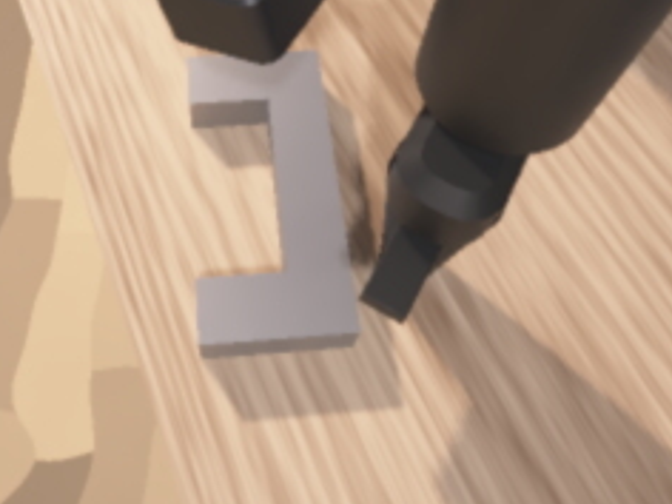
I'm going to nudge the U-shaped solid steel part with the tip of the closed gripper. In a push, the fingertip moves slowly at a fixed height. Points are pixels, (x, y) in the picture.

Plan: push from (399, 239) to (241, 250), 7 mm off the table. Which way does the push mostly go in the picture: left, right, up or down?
left

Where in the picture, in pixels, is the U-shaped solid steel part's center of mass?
(280, 190)

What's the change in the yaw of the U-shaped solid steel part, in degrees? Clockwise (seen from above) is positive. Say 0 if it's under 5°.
36
